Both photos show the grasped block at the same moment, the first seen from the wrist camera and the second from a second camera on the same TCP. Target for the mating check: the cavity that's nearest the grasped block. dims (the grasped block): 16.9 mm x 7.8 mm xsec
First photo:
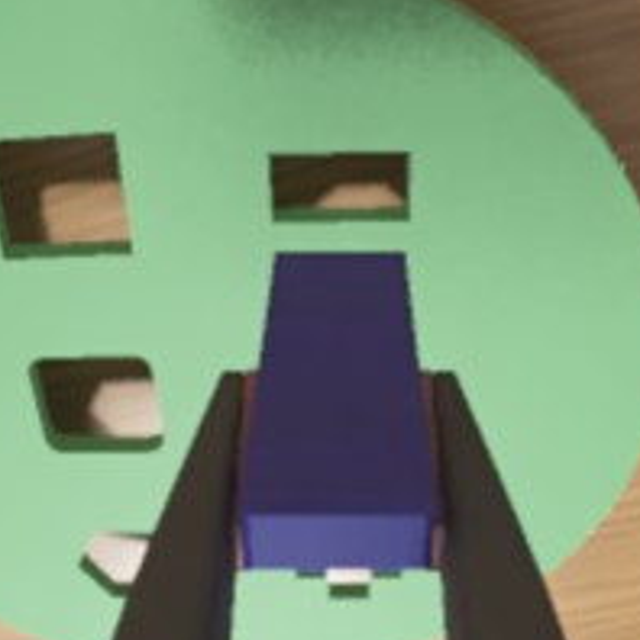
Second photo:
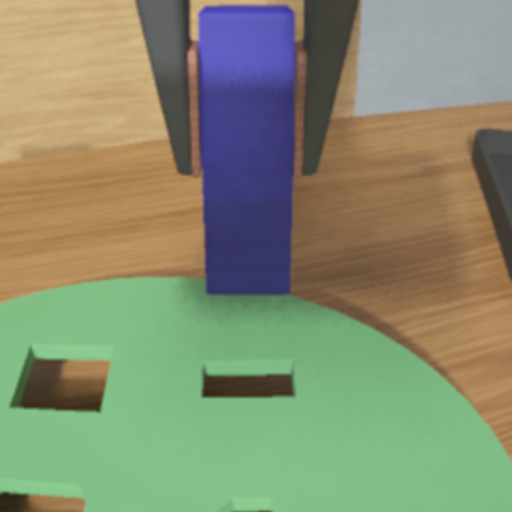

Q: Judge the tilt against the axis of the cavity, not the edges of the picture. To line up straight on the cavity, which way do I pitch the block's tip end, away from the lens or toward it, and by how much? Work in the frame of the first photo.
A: Toward the lens, 9°
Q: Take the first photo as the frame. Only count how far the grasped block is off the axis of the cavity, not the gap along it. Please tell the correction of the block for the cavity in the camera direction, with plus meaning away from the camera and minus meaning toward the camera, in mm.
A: +0.9 mm
